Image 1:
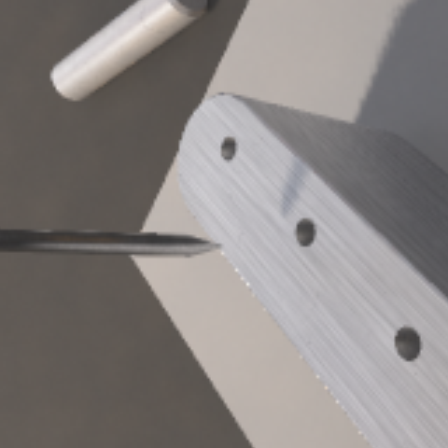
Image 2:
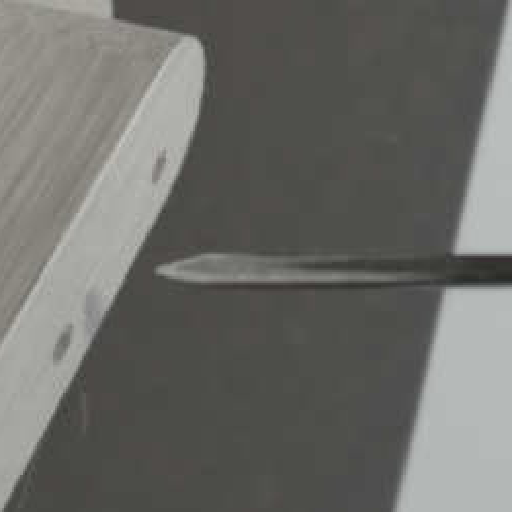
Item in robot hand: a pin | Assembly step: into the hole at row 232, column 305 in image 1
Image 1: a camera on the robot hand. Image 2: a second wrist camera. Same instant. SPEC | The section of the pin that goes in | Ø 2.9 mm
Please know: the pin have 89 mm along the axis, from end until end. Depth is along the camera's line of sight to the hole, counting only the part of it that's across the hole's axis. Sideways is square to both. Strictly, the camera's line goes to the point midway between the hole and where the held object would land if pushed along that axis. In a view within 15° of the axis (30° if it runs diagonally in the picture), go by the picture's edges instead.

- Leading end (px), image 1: (221, 246)
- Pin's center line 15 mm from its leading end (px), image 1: (106, 243)
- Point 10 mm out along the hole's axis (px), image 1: (233, 215)
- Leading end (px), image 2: (156, 270)
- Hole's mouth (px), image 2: (62, 344)
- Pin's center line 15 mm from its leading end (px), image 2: (331, 271)
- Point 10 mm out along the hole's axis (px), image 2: (181, 366)
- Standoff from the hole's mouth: 6 mm
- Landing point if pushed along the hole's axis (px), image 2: (81, 256)
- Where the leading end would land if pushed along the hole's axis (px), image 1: (265, 256)
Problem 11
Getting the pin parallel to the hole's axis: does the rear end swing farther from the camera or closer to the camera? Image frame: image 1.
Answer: Closer
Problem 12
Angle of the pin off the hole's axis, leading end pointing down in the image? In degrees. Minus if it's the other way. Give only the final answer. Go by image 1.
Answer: -11.0
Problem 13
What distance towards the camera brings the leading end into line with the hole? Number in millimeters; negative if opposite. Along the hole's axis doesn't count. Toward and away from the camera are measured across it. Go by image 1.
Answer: 7
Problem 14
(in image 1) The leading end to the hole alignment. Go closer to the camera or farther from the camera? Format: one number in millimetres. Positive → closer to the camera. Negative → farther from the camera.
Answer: 7
